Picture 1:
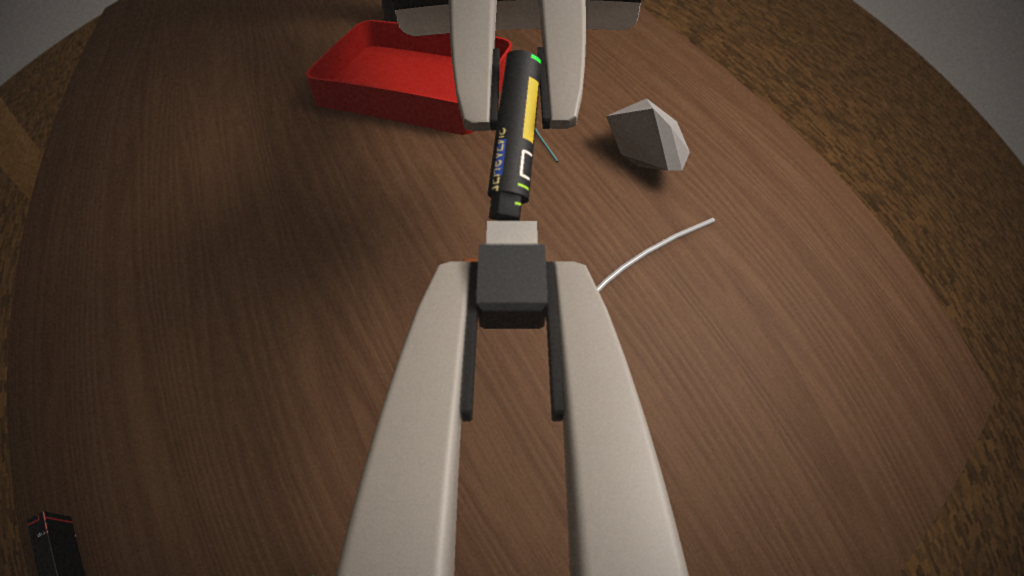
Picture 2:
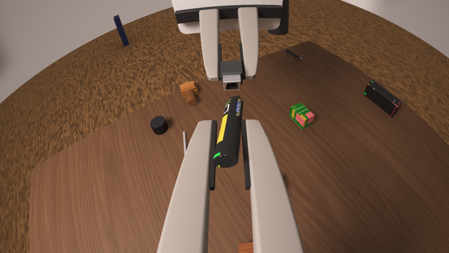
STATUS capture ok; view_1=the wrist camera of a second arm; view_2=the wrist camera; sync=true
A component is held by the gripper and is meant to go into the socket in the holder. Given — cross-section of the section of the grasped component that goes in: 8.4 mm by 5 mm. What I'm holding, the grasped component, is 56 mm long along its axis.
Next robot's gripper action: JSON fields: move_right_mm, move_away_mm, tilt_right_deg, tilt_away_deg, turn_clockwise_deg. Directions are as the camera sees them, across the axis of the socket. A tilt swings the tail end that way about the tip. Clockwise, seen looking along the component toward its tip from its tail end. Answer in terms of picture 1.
{"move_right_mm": 1.5, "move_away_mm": -4.8, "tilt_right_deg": -5, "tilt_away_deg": 16, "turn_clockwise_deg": 16}
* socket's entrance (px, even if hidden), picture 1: [511, 230]
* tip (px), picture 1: [505, 218]
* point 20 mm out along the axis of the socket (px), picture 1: [511, 171]
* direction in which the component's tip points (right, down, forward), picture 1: [-0.10, 0.96, -0.25]
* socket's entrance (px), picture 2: [232, 86]
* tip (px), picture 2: [235, 99]
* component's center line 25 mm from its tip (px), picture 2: [231, 120]
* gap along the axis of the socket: 7.7 mm
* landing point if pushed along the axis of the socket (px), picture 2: [234, 91]
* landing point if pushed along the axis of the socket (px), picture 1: [505, 242]
